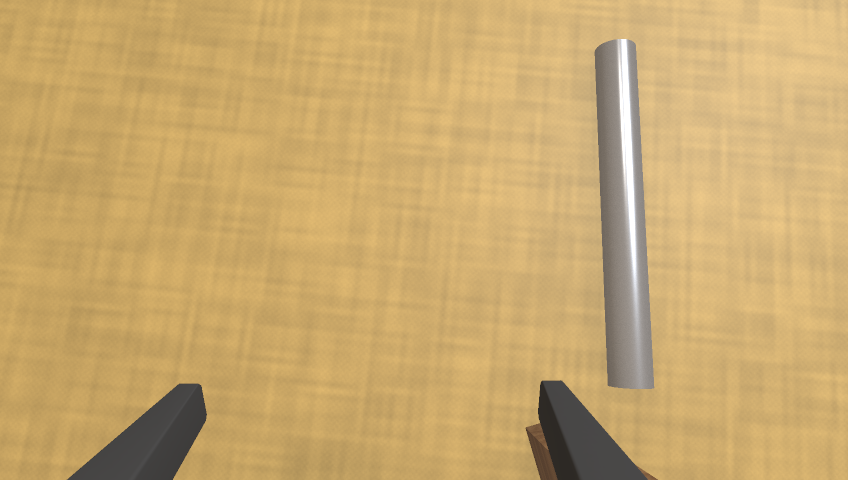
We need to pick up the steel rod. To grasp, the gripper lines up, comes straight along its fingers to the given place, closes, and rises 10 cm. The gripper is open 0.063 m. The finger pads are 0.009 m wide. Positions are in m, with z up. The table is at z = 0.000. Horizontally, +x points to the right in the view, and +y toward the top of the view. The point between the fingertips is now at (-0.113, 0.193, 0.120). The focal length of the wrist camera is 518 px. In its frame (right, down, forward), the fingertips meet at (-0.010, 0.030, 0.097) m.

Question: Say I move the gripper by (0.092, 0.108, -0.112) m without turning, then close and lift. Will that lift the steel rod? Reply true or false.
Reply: true

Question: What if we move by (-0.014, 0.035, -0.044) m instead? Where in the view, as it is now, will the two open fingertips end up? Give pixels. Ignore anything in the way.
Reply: (229, 250) and (451, 248)
